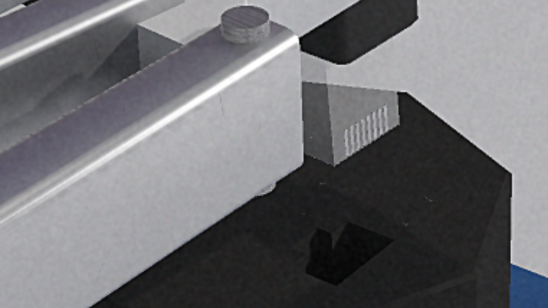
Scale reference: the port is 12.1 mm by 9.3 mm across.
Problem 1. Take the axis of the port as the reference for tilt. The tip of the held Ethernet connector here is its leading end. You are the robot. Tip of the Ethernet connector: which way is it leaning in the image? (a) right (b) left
a
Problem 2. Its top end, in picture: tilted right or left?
left
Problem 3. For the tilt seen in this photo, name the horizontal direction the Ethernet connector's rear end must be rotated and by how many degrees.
Right, 3.0°
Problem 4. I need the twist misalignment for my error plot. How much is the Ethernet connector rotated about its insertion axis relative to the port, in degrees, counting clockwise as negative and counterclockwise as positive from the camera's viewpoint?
-5.6°
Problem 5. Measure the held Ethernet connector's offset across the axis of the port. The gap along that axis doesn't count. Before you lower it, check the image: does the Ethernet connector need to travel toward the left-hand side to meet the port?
Yes
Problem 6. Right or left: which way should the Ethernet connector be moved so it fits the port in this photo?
left
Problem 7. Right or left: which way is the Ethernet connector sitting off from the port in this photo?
right
